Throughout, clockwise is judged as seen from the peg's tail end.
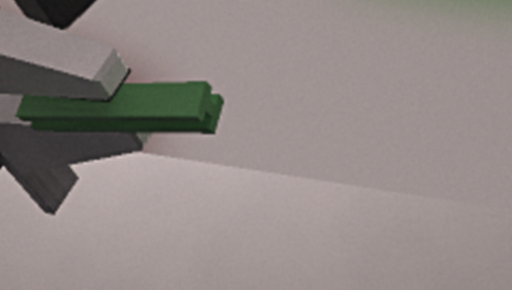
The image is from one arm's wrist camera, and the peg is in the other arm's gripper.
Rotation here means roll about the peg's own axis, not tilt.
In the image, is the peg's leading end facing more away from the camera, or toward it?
Toward
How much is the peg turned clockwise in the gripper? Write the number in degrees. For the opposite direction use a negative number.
+14
